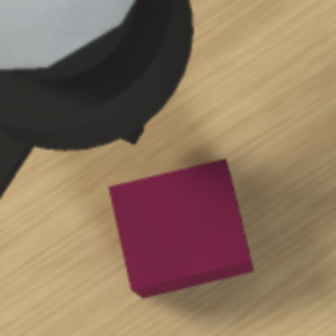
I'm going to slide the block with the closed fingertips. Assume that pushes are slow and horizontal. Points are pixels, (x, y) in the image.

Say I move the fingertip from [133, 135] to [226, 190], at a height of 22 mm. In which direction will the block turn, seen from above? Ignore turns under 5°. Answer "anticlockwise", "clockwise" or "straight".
clockwise
